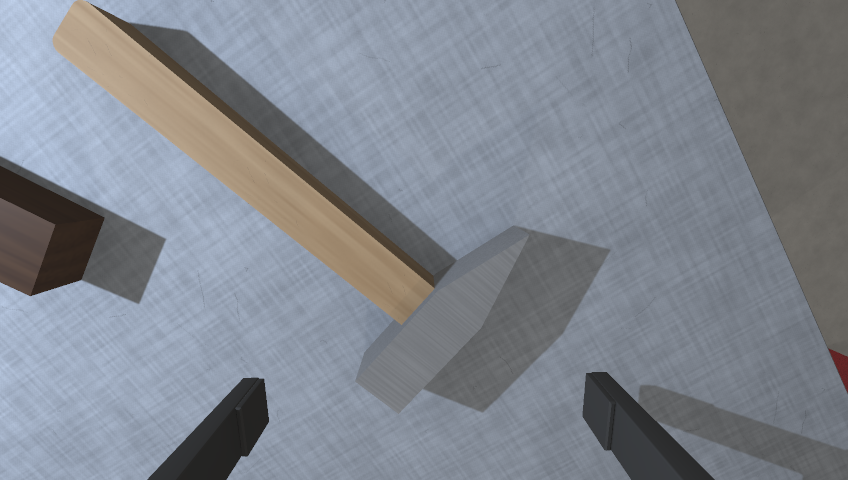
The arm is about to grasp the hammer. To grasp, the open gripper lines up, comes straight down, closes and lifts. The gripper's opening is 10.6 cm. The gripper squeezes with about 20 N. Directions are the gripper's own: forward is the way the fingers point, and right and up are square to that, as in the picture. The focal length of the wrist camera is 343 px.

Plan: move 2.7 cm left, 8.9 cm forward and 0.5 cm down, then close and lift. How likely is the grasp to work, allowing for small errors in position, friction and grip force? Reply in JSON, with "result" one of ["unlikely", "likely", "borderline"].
{"result": "unlikely"}

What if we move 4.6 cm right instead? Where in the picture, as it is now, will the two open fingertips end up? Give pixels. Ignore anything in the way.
[403, 397] and [718, 392]
